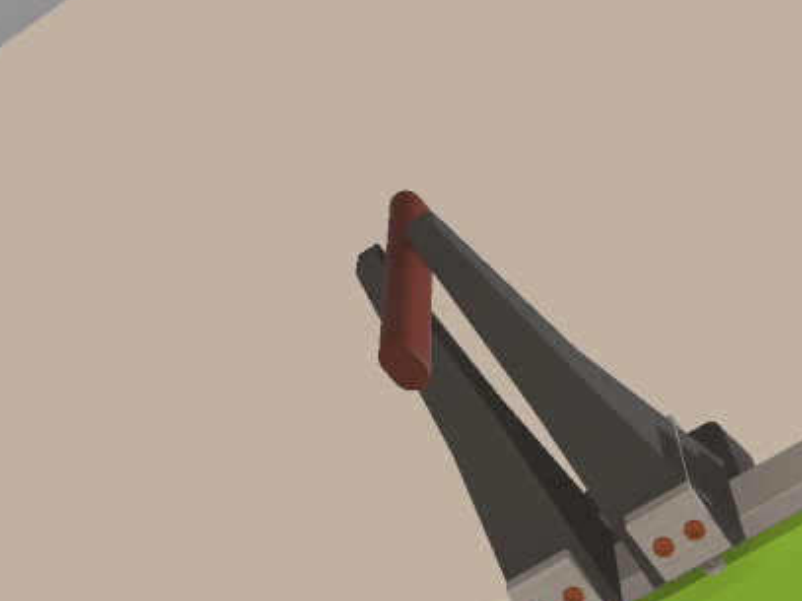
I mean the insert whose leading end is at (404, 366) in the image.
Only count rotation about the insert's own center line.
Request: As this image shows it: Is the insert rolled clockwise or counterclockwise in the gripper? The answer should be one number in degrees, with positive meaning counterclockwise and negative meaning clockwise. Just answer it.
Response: 4.0

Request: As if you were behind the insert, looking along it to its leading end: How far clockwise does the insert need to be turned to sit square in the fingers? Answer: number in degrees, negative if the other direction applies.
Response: -4.0

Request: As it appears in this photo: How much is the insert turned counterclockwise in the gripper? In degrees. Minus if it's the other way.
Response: 4.0
